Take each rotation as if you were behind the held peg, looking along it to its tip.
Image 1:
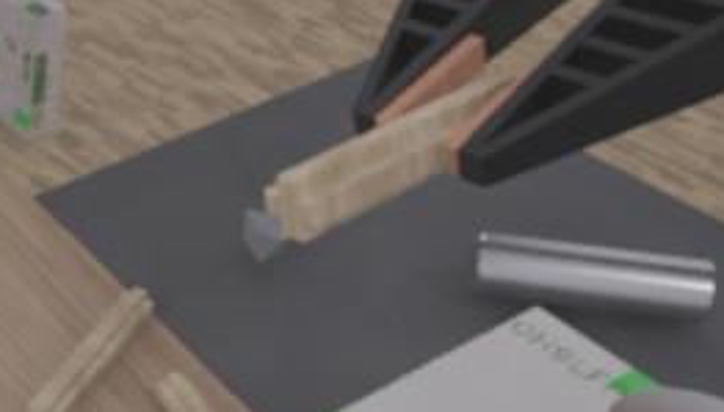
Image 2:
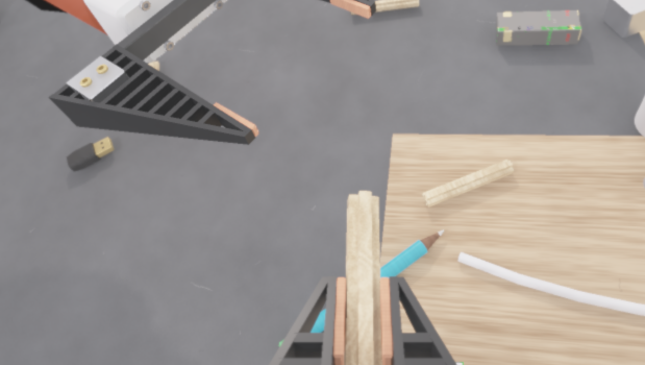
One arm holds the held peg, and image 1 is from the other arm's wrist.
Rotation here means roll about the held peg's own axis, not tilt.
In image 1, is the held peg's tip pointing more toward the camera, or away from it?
toward
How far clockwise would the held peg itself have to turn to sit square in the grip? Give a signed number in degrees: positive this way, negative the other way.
-10
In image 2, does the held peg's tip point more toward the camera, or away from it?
away
